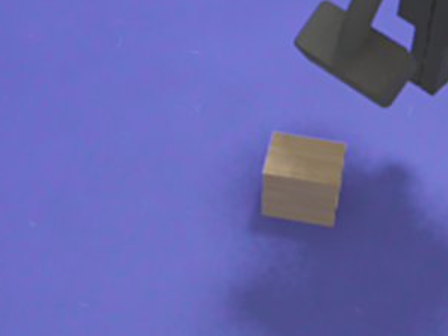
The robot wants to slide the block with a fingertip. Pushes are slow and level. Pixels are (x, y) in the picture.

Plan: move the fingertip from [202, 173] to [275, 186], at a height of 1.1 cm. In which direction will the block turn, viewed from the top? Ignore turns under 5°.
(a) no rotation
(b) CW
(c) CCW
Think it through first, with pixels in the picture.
In the picture, it goes mostly right.
The center of mass is at [303, 179]. Projected to the push's height, it's at [302, 189].
The push's line passes through the center of mass.
Pushing right, through the center of mass, slides it with almost no turn.
Answer: a
